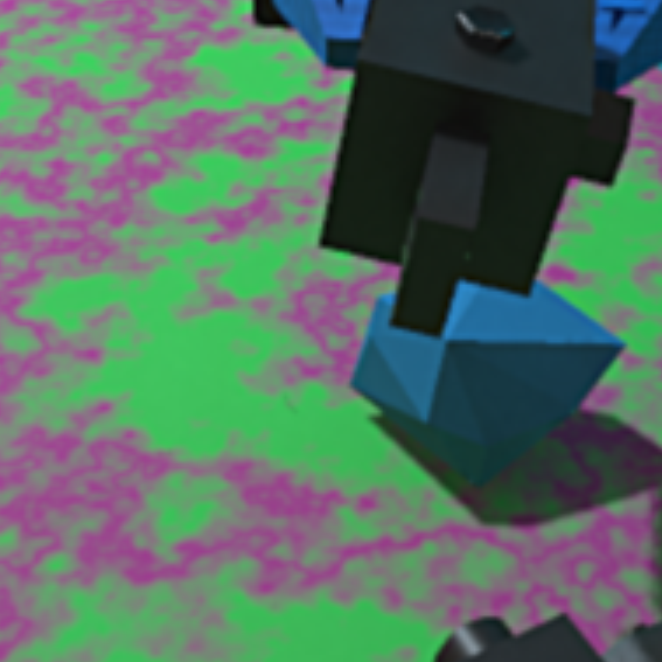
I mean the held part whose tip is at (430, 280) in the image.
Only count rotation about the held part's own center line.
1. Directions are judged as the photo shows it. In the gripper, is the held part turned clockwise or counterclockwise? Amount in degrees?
clockwise, 10°

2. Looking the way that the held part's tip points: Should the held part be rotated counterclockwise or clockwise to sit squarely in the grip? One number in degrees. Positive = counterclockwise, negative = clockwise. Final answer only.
-10

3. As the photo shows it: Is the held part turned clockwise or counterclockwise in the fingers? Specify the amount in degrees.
clockwise, 10°

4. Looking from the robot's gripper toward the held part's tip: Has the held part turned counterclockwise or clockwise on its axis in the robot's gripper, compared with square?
counterclockwise
